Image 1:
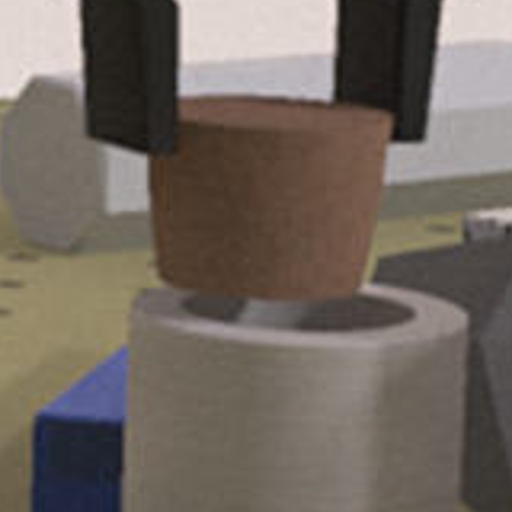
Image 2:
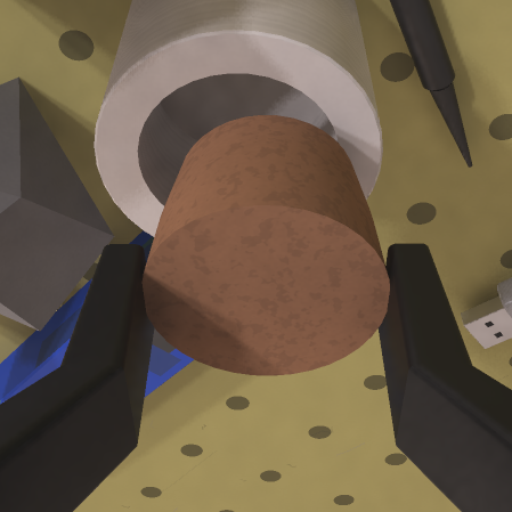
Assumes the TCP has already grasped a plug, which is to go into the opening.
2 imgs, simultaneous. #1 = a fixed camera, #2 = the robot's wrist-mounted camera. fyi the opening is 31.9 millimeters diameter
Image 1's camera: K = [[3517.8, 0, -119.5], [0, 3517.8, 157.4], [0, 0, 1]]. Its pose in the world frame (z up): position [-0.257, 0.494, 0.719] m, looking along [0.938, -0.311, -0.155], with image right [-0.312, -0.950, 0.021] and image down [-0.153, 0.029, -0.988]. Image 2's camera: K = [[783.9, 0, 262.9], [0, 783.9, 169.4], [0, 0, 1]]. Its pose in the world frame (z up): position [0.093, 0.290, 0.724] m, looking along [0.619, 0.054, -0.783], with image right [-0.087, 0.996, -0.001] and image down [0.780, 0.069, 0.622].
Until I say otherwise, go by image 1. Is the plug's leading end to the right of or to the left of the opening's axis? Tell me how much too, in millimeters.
Left, 5.3 mm

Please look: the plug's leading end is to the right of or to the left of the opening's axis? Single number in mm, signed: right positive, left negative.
-5.3

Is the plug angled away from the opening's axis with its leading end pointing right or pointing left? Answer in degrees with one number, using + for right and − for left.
-1

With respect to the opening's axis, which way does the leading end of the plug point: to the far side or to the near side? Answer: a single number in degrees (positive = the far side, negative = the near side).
0

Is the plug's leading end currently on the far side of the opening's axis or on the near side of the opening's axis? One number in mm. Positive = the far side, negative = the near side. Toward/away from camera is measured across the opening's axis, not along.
0.2
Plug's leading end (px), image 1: (259, 281)
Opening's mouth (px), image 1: (298, 308)
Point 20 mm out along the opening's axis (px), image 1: (303, 162)
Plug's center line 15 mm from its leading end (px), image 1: (265, 171)
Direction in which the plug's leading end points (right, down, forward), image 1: [-0.03, 0.99, 0.15]
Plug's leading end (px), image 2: (267, 187)
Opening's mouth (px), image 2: (238, 159)
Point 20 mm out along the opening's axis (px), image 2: (235, 248)
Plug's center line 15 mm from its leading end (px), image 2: (266, 255)
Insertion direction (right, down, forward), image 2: [0.00, -0.62, 0.78]
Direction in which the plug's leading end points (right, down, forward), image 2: [0.01, -0.62, 0.78]
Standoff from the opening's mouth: 3.5 mm
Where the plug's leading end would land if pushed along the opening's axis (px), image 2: (267, 173)
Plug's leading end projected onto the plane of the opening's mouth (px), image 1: (258, 306)

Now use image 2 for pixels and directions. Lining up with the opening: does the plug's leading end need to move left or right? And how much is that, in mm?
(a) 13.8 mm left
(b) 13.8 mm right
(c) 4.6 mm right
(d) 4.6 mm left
d

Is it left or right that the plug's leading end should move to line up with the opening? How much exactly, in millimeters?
Left, 4.6 mm
